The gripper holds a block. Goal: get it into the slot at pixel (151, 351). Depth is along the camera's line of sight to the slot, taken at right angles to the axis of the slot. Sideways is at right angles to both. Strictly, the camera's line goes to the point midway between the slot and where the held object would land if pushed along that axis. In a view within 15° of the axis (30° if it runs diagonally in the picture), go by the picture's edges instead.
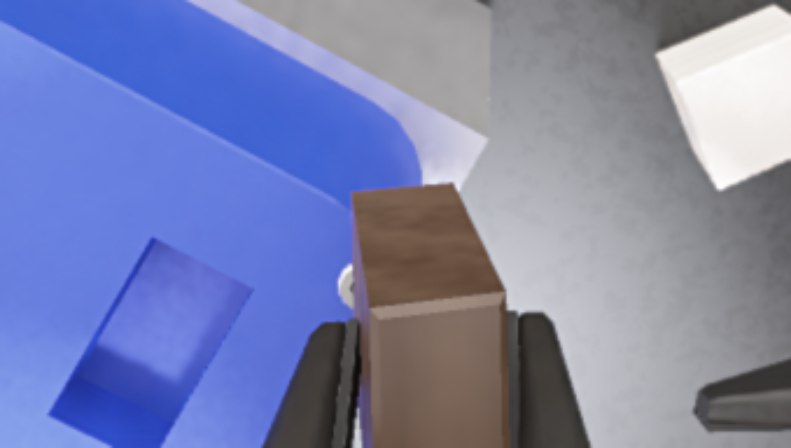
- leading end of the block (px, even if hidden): (404, 280)
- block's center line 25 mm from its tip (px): (435, 406)
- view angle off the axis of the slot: 29°
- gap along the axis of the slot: 2.0 mm
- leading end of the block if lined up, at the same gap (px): (144, 362)
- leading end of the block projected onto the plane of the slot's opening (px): (405, 271)
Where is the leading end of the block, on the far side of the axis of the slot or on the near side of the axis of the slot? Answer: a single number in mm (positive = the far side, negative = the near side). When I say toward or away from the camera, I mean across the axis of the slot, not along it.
-15.7
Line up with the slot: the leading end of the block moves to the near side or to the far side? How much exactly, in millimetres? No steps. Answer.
far side, 15.7 mm
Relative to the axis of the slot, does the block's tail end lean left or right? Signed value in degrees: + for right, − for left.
8
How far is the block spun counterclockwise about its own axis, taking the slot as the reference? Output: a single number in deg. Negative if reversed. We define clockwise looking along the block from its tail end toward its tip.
31
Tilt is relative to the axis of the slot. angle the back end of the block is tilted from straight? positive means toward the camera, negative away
+6°
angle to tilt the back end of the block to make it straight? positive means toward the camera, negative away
-6°
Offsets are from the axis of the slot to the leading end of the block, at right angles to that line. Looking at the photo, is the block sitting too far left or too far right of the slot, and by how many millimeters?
Too far right, 18.7 mm
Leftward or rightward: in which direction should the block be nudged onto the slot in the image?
Leftward
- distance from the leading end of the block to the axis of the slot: 24.3 mm
